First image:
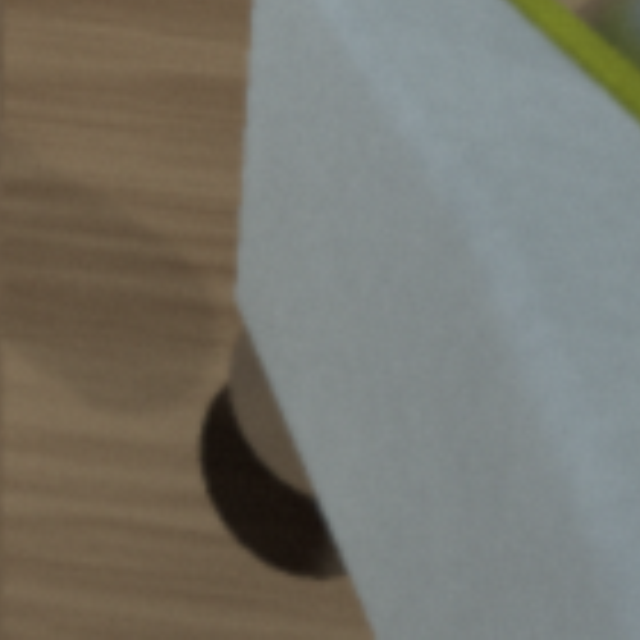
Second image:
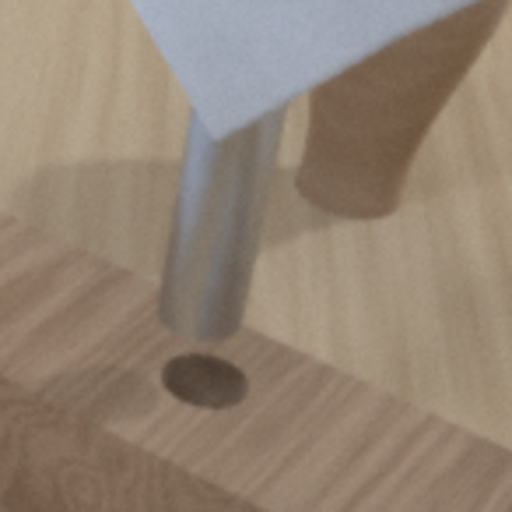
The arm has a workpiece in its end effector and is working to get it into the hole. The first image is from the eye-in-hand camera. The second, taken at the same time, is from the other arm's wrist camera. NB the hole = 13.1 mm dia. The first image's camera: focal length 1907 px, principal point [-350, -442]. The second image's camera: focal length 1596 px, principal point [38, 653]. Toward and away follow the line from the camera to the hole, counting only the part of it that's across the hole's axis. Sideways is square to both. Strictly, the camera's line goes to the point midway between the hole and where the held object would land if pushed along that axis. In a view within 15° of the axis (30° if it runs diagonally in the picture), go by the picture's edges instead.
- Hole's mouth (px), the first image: [300, 466]
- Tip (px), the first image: [329, 394]
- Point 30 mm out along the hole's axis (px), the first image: [463, 383]
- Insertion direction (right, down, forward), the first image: [0.00, 0.54, 0.84]
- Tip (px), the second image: [199, 315]
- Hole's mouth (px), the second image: [204, 380]
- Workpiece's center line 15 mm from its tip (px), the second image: [217, 219]
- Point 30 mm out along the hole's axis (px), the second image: [248, 194]
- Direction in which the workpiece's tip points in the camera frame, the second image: [-0.09, 0.70, 0.70]
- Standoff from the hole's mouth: 10.3 mm
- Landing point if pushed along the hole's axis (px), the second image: [186, 376]
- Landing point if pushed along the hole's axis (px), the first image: [283, 421]
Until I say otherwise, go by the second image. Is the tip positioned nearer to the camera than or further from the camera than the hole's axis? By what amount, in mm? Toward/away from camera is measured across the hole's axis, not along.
0.2 mm further
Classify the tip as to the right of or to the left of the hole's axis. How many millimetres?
2.8 mm left
